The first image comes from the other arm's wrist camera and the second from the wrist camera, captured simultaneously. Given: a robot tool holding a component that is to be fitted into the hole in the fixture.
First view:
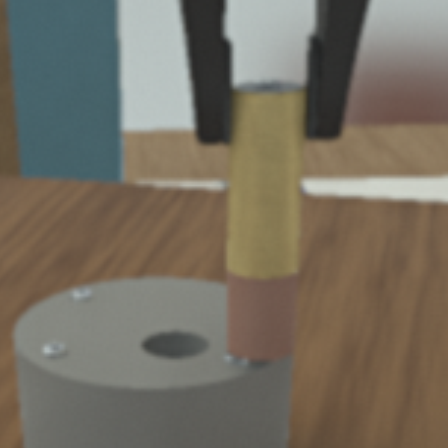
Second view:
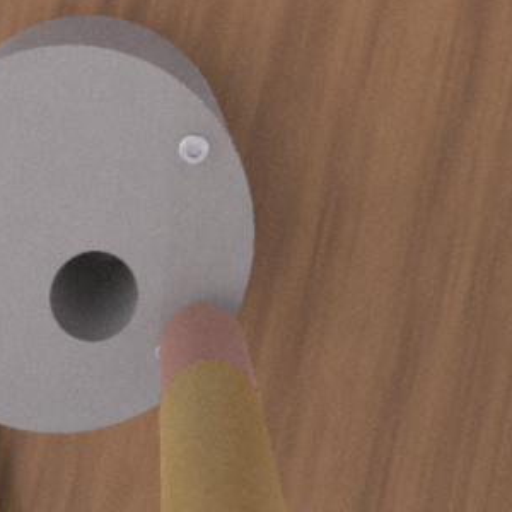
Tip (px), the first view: (260, 349)
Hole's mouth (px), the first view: (175, 344)
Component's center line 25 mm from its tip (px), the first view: (263, 255)
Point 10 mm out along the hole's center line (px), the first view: (175, 310)
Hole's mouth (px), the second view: (94, 296)
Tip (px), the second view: (201, 347)
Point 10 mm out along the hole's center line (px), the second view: (90, 322)
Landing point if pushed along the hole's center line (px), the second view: (200, 340)
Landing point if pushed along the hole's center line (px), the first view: (259, 358)

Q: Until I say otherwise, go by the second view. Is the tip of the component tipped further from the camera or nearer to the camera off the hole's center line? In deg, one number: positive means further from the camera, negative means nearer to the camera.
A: 2

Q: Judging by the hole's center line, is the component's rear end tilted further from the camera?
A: No

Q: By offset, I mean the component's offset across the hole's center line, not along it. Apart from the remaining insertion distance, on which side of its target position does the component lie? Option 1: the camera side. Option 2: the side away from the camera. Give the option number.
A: 2

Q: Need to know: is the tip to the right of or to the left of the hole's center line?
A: Right

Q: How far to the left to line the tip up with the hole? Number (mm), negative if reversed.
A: 23

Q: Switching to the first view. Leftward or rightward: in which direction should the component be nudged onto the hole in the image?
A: Leftward

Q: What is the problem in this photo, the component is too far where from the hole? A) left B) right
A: B
